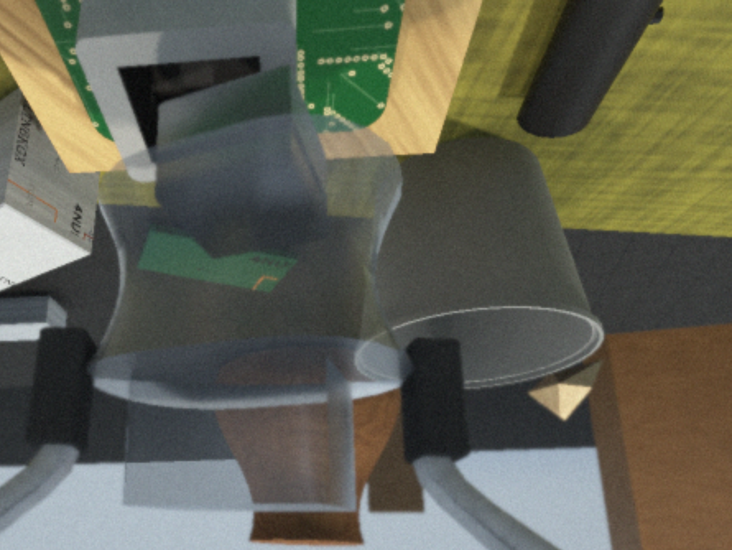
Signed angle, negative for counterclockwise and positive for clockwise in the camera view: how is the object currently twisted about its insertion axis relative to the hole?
-16°
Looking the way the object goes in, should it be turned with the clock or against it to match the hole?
With it
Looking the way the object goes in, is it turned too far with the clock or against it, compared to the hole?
Against it
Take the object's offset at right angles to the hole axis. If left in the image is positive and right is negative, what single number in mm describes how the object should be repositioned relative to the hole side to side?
+9.1 mm
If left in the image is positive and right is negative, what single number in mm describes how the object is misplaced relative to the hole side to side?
-9.1 mm
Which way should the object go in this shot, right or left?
It should go left.
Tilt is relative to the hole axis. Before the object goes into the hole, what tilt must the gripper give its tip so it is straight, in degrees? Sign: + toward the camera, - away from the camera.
-3°
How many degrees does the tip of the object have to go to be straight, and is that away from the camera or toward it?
3°, away from the camera
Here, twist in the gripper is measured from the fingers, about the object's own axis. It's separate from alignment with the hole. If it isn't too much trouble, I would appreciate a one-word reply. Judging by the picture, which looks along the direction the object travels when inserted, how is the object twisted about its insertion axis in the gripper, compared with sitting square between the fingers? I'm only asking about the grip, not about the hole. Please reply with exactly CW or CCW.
CCW
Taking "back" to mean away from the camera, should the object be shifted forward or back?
back
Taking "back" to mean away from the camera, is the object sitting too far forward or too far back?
too far forward
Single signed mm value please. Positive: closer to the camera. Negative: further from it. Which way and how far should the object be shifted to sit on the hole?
-5.1
